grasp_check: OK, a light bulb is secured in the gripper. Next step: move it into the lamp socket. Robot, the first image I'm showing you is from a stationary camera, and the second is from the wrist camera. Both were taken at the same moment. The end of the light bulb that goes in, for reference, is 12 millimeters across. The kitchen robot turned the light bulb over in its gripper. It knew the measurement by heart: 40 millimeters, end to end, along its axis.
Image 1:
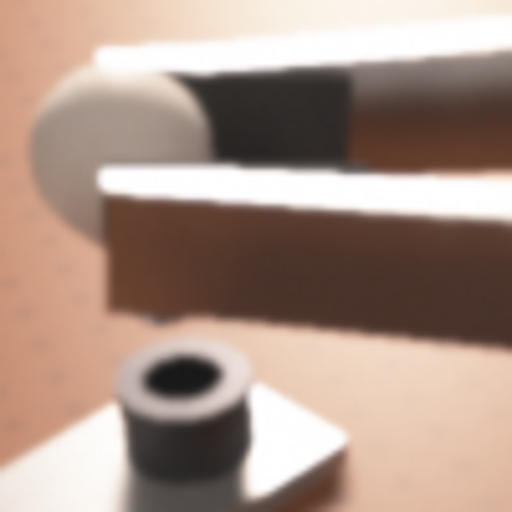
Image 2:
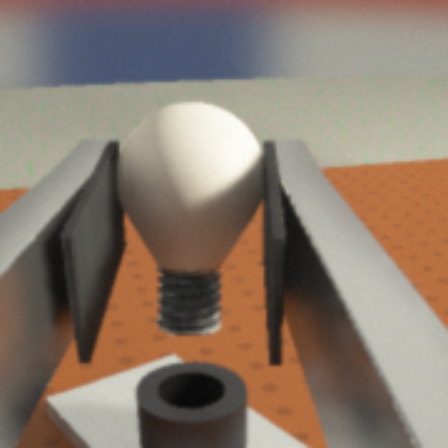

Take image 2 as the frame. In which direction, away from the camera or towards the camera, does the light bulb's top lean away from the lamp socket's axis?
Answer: away
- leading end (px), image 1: [173, 305]
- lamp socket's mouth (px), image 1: [182, 377]
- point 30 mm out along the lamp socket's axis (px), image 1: [164, 213]
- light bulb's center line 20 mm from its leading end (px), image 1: [135, 196]
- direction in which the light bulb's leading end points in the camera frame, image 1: [0.18, 0.78, 0.60]
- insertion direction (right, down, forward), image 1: [-0.01, 0.80, 0.60]
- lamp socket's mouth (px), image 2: [191, 389]
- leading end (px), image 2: [189, 327]
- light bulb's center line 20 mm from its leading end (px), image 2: [190, 218]
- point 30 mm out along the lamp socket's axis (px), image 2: [187, 243]
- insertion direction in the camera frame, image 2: [-0.02, 0.97, 0.24]
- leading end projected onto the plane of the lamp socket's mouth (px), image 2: [191, 389]
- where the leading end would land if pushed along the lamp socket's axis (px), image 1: [181, 377]
